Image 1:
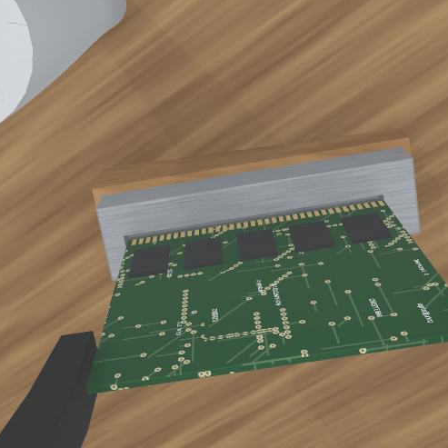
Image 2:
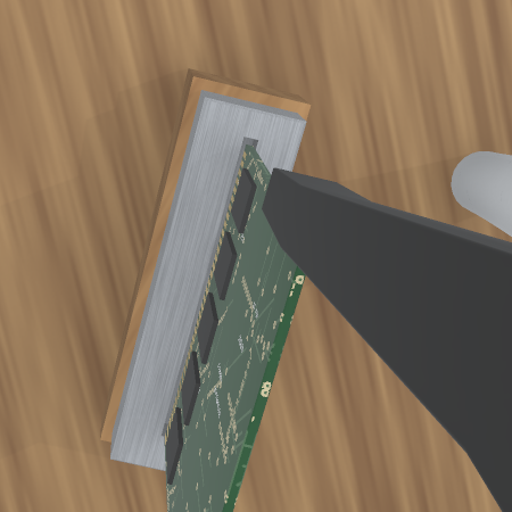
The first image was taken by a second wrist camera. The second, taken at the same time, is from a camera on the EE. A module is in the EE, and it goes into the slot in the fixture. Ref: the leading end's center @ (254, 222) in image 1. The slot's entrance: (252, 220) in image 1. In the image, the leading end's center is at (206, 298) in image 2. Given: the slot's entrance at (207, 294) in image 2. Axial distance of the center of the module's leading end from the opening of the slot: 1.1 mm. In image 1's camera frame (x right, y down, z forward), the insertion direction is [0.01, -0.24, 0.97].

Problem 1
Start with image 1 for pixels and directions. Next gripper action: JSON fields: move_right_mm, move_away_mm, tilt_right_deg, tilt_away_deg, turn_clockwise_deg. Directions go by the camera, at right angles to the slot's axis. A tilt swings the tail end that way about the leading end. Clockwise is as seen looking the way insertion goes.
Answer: {"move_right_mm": -0.5, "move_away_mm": -0.2, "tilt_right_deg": 0, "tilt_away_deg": 0, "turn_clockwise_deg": 0}
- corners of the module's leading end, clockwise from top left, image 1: (133, 239), (378, 200), (378, 205), (134, 244)
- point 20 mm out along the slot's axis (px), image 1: (258, 251)
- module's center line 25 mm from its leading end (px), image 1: (262, 262)
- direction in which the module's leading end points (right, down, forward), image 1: [0.01, -0.24, 0.97]
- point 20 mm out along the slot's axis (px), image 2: (214, 332)
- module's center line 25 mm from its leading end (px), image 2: (215, 348)
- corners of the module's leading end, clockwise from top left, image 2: (244, 150), (251, 152), (172, 433), (165, 432)
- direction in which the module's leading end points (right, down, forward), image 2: [0.01, -0.24, 0.97]
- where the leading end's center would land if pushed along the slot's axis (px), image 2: (206, 296)
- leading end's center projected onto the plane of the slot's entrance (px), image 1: (254, 221)
